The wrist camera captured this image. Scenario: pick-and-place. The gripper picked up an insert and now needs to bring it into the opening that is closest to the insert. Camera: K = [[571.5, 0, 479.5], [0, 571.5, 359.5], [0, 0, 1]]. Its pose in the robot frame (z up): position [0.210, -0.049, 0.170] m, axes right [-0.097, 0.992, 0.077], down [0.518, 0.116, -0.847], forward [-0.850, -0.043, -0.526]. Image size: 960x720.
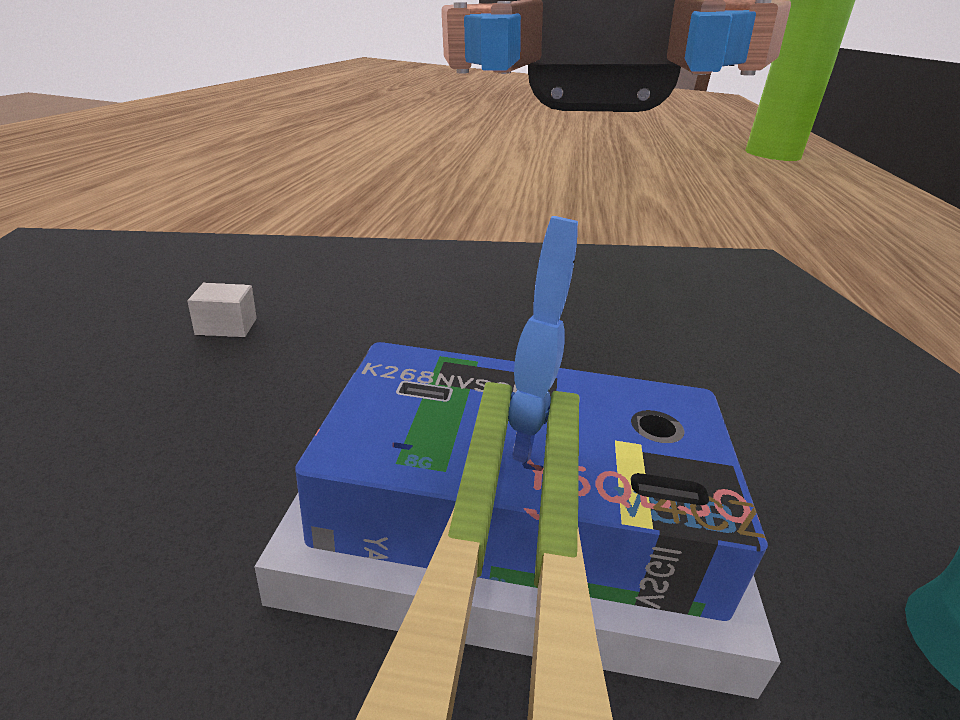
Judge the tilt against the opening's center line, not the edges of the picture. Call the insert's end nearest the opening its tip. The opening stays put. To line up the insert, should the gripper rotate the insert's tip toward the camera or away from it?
Rotate the tip 2° away from the camera.
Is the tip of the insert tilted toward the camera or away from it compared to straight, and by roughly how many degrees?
Toward the camera, 2°
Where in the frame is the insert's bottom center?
(520, 459)
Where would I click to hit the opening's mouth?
(532, 467)
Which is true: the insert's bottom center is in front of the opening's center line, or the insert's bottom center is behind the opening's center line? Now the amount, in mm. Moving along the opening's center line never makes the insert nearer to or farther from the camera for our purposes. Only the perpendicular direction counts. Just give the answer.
1 mm behind
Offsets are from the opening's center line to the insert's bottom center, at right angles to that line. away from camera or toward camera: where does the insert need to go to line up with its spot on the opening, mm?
toward camera, 1 mm
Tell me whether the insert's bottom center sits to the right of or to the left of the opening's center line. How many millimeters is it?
3 mm left
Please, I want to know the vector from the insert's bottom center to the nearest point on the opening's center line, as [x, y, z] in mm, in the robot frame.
[1.6, 2.9, 0.0]
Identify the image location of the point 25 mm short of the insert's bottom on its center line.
(538, 362)
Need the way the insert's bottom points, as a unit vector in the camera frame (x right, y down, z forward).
[-0.11, 0.86, 0.49]
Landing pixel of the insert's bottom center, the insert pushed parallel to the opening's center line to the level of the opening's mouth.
(519, 460)
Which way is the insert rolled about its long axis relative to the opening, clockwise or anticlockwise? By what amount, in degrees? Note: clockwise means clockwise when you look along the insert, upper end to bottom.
16° clockwise
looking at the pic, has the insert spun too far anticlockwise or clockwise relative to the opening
clockwise
